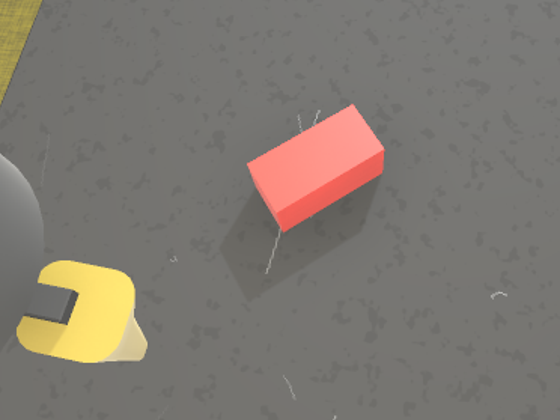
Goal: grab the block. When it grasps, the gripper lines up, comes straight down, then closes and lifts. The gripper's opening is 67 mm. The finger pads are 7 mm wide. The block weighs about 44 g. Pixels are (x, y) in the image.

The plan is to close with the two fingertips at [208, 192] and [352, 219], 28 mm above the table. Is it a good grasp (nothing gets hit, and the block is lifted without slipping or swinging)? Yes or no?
No
